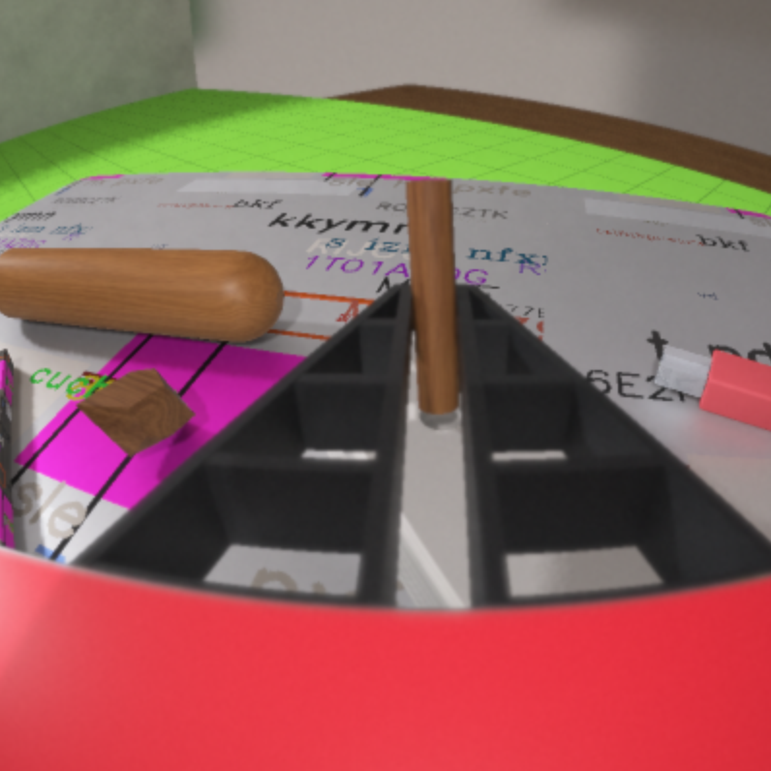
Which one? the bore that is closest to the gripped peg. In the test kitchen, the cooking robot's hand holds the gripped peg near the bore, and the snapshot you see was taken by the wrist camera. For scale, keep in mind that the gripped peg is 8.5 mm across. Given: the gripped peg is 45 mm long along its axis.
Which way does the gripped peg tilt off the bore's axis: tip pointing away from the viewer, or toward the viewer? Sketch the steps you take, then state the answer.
If it were straight, the gripped peg would be seen about 49° from end-on
It's seen about 63° from end-on
Its back end leans 63 - 49 = 14° away from the viewer, so its tip points toward the viewer
Answer: toward

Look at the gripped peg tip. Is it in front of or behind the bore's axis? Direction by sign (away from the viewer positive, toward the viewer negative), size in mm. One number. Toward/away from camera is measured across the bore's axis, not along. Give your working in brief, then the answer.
Tip at [438, 404], bore at [441, 415]
Gap along the axis ≈ 2.8 mm
Pushed straight in, it lands at [438, 414]
Its miss has a component of 0.1 px away from the viewer
Scale that way ≈ 3.2 px/mm
Offset = 0.1 / 3.2 = 0.0 mm
Answer: 0.0

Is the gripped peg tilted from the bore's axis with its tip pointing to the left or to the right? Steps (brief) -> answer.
Tip at [438, 404]
30 mm back along its center line: [432, 260]
If it were straight, that would be at [439, 274]
The difference has a component of 7.7 px to the left
At about 5.52 px/mm, that's 7.7 / 5.52 = 1.4 mm
Its back end leans asin(1.4 / 30) = 3° that way, so its tip points to the right
Answer: right

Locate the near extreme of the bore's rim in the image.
[441, 429]

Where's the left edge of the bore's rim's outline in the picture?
[420, 414]

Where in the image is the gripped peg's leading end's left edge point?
[418, 405]

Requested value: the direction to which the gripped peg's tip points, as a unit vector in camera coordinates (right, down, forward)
[0.05, 0.95, 0.30]
